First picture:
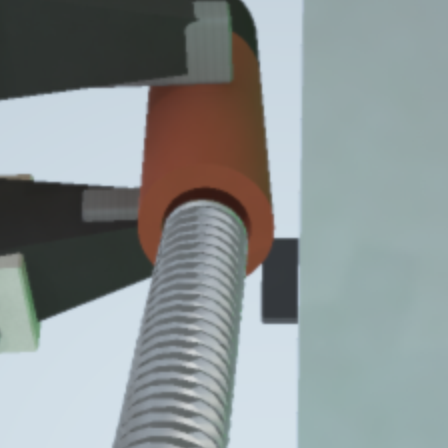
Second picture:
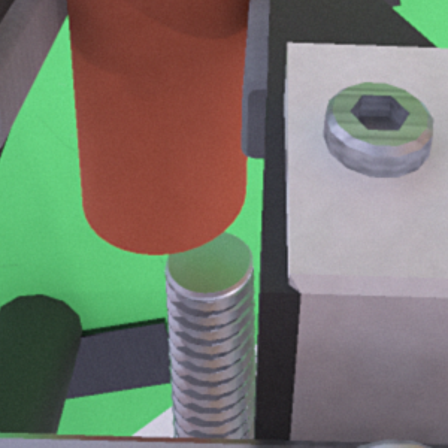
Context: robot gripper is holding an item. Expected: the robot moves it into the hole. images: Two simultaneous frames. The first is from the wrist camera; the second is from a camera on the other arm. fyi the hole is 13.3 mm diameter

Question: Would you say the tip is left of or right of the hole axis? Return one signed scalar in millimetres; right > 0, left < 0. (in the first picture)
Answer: -0.1
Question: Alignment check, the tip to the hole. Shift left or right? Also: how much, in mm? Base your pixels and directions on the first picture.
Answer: 0.1 mm right
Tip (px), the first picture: (205, 238)
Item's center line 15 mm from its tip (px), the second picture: (212, 349)
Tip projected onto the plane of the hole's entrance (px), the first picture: (205, 194)
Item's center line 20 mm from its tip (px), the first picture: (191, 322)
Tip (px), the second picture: (209, 260)
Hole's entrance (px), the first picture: (206, 229)
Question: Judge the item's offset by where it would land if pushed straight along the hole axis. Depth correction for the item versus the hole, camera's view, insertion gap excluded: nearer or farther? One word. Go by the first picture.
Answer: farther
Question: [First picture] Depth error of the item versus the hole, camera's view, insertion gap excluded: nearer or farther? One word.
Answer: nearer
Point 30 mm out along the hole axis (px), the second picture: (169, 357)
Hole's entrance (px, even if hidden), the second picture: (165, 189)
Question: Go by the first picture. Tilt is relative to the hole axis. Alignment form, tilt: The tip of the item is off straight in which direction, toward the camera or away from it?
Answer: The tip is off straight by 2.2° away from the camera.
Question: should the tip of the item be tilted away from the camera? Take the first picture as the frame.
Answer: no
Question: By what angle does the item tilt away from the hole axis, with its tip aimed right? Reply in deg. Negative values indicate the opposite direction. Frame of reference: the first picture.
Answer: 4.8
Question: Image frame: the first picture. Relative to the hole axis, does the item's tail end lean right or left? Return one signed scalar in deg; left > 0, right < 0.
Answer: 4.8
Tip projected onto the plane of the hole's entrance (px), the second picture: (209, 189)
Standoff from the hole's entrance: 11.7 mm
